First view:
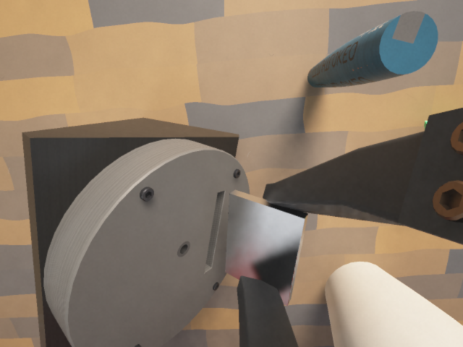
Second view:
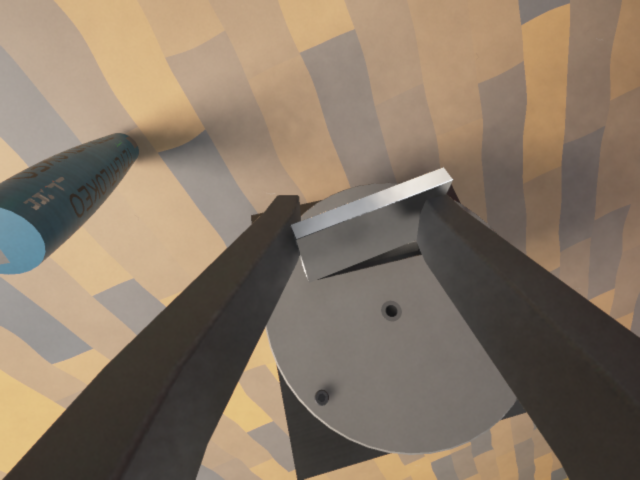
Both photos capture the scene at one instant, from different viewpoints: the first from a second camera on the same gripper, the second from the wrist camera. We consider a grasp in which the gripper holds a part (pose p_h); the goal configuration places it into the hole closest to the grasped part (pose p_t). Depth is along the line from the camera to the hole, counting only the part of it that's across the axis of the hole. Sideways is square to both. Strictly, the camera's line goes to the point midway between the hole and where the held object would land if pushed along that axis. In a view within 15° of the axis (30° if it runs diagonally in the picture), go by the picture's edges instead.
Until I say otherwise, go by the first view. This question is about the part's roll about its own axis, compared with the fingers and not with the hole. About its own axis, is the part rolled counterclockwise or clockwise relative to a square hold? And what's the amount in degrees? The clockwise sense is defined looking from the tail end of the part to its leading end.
23° counterclockwise
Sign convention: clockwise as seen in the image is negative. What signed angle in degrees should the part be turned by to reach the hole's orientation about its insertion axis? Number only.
-8
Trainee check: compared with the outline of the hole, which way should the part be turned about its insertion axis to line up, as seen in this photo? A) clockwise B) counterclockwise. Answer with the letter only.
A
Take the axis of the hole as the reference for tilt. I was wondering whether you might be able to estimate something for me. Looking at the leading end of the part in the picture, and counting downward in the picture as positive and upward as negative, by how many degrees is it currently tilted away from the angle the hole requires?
+5°
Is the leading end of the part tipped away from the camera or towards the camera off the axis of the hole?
towards
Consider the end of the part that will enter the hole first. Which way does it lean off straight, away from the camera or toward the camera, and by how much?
Toward the camera, 2°
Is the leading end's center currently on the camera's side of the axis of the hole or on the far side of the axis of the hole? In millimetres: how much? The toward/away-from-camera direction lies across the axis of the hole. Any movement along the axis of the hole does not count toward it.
4.3 mm to the camera's side
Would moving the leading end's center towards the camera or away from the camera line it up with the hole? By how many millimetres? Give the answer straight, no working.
4.3 mm away
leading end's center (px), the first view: (229, 233)
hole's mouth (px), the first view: (214, 233)
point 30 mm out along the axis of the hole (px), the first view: (250, 254)
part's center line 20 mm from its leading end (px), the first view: (256, 245)
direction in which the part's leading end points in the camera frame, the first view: [-0.84, -0.24, 0.49]
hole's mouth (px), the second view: (373, 258)
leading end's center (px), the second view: (365, 253)
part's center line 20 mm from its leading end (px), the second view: (368, 234)
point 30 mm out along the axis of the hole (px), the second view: (384, 235)
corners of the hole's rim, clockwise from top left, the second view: (314, 265), (426, 238), (432, 251), (317, 279)
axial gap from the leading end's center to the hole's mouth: 12.5 mm
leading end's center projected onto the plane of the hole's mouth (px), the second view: (362, 262)
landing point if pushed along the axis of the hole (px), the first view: (215, 225)
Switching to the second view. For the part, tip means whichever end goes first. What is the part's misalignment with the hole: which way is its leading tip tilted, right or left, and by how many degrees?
Right, 5 degrees
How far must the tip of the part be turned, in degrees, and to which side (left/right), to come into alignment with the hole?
5 degrees, left
